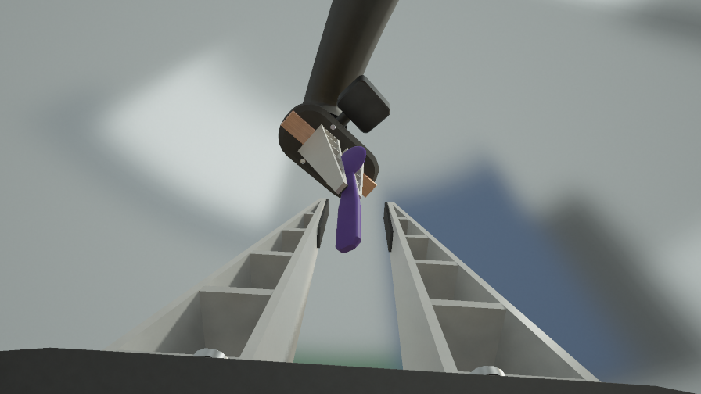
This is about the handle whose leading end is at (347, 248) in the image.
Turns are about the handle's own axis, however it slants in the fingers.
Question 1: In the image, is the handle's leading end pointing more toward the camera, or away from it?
toward
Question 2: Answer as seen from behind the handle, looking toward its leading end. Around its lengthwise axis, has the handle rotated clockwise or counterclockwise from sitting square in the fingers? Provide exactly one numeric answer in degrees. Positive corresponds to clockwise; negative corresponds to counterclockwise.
-15
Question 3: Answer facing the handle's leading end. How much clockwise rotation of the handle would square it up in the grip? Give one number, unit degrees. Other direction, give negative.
-15
